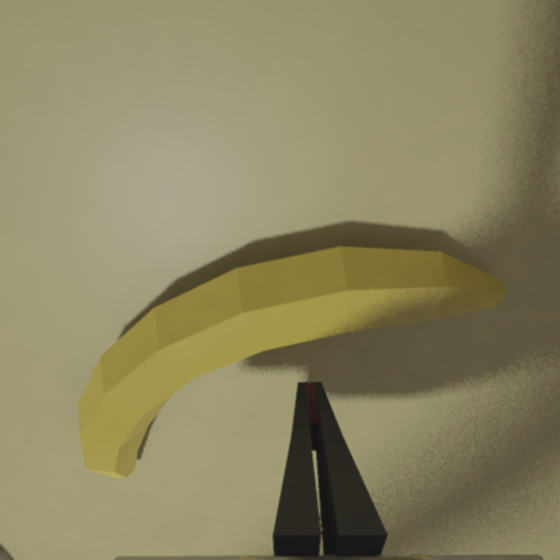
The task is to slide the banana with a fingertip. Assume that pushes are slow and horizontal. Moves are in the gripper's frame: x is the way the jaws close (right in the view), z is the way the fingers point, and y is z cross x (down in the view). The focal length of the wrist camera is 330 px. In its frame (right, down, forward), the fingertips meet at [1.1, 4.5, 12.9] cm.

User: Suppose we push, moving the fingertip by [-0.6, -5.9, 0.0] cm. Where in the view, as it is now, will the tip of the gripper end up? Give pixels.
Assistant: [295, 263]

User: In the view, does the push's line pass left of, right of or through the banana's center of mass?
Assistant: Right of it

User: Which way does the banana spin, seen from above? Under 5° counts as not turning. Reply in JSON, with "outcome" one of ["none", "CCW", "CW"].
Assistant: {"outcome": "CCW"}
